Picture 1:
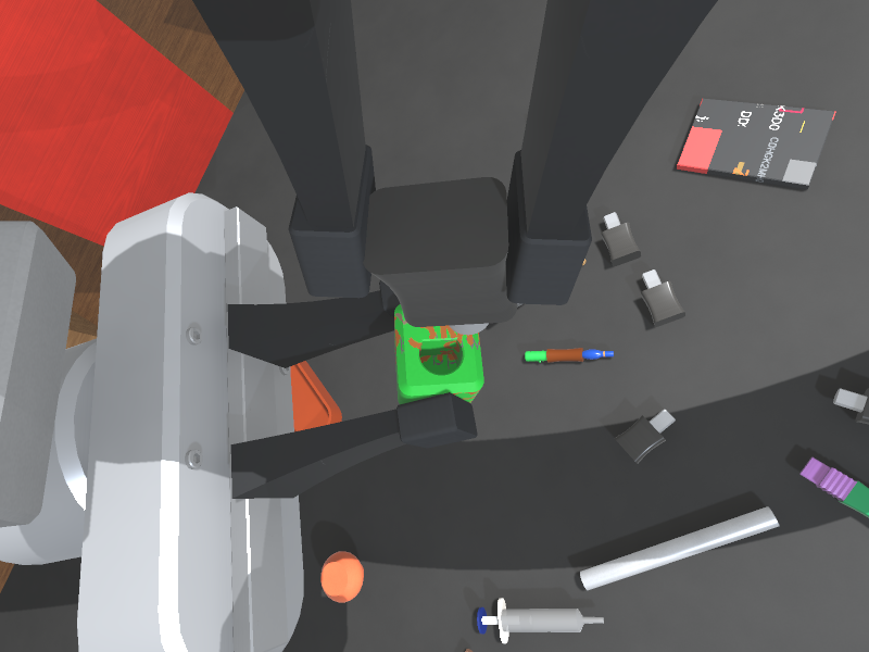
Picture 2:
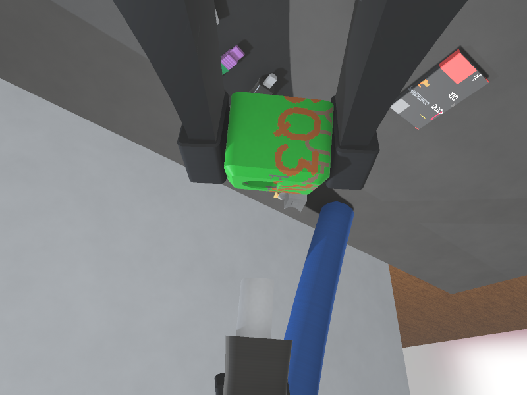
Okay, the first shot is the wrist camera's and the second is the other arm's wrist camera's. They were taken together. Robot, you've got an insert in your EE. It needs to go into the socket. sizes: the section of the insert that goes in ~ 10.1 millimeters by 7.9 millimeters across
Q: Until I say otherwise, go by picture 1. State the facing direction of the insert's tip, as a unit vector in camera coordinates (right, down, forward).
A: [0.19, 0.31, 0.93]

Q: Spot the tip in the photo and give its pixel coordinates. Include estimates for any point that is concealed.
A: (468, 312)

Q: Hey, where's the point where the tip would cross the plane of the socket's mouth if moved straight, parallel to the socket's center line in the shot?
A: (455, 347)

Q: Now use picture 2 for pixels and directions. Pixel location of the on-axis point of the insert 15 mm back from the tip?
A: (255, 344)

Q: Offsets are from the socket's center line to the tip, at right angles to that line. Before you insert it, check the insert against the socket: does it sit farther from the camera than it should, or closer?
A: Farther

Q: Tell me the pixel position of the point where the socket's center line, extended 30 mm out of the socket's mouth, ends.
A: (254, 306)

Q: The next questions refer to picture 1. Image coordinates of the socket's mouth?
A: (441, 352)

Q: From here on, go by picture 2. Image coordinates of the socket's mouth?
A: (264, 185)

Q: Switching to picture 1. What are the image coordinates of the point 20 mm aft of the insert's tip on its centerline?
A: (453, 274)

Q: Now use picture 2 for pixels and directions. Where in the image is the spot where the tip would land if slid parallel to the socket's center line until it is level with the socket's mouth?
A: (268, 188)

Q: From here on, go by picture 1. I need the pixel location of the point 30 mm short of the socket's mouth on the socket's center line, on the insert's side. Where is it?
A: (454, 308)

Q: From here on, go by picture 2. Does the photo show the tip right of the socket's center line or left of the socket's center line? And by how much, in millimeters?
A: 1.0 mm right

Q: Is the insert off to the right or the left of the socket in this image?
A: The right

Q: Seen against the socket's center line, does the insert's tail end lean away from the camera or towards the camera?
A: towards

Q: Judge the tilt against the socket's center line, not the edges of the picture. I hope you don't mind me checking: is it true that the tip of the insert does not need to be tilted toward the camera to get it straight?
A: No

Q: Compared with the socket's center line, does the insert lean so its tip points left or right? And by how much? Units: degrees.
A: 0.7 degrees left

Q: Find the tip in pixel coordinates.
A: (260, 281)
